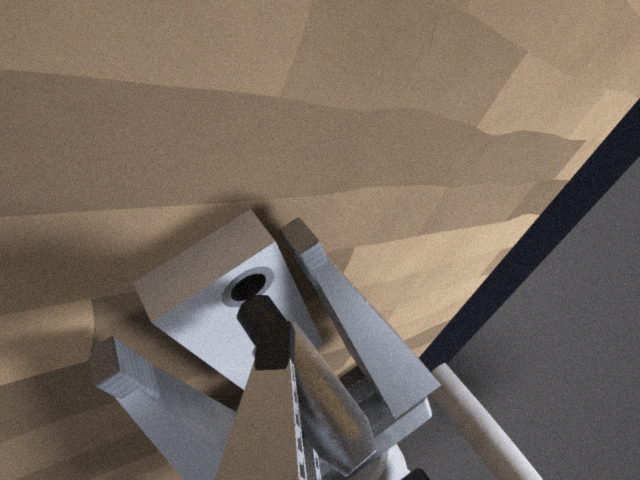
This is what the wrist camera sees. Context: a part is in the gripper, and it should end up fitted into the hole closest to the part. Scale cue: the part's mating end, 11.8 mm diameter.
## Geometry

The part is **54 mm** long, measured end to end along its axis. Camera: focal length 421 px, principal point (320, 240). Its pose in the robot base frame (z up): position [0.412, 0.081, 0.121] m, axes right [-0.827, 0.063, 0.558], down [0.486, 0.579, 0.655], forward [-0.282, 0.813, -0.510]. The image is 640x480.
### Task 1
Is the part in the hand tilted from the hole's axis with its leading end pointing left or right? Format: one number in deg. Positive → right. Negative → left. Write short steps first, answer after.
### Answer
Leading end at (250, 304)
50 mm back along its center line: (352, 449)
If it were straight, that would be at (346, 452)
The difference has a component of 6.1 px right
At about 4.11 px/mm, that's 6.1 / 4.11 = 1.5 mm
Its rear end leans asin(1.5 / 50) = 2° that way, so its leading end points left
=> -2

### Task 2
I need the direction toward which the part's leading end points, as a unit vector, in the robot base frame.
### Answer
[0.04, -0.06, -1.00]

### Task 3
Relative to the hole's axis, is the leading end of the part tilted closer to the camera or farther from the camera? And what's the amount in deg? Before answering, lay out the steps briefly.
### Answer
Leading end at (250, 304)
50 mm back along its center line: (352, 449)
If it were straight, that would be at (346, 452)
The difference has a component of 1.8 px farther from the camera
At about 0.55 px/mm, that's 1.8 / 0.55 = 3.3 mm
Its rear end leans asin(3.3 / 50) = 4° that way, so its leading end points closer to the camera
=> closer, 4°

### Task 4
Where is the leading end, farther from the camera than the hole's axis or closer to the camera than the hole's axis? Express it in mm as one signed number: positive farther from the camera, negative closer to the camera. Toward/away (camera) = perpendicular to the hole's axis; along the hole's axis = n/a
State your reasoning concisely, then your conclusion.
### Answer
Leading end at (250, 304), hole at (248, 287)
Gap along the axis ≈ 6.1 mm
Pushed straight in, it lands at (241, 289)
Its miss has a component of 1.9 px closer to the camera
Scale that way ≈ 1.65 px/mm
Offset = 1.9 / 1.65 = 1.2 mm
=> -1.2

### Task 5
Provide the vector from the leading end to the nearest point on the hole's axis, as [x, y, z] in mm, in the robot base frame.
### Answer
[-2.4, 0.9, 0.0]

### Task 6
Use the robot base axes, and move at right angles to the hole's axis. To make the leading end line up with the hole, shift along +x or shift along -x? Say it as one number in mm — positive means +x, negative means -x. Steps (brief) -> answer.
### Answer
Move right ≈ 2.3 mm, along [-1.00, -0.09, 0.00]
Move farther from the camera ≈ 1.2 mm, along [-0.09, 1.00, 0.00]
x: 2.3 × -1.0 + 1.2 × -0.09 = -2.4 mm
=> -2.4
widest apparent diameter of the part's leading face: 27 px
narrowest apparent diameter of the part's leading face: 12 px
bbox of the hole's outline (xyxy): [230, 273, 265, 301]
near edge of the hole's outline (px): (243, 278)
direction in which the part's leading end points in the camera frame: [-0.59, -0.67, 0.45]
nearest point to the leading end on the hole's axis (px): (257, 301)
